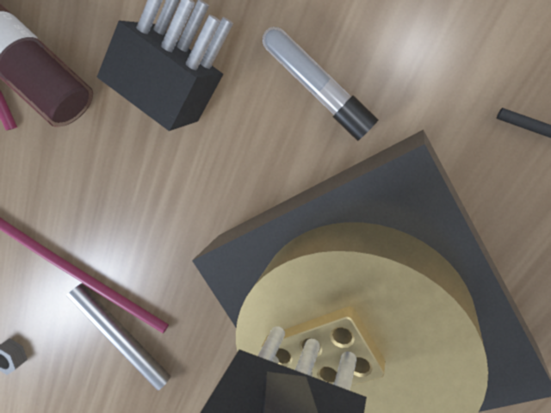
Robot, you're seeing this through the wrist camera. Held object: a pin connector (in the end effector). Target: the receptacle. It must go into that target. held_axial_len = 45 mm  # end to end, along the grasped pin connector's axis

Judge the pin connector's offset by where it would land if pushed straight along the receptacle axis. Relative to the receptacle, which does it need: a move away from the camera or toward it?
away

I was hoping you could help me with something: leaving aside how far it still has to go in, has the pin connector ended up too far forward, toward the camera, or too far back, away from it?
forward

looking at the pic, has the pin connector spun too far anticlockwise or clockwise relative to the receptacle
clockwise

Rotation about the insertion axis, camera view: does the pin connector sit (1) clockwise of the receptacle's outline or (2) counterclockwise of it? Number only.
1

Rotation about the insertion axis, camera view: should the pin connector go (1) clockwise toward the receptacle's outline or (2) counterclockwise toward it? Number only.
2

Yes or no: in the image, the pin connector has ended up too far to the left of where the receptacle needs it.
Yes
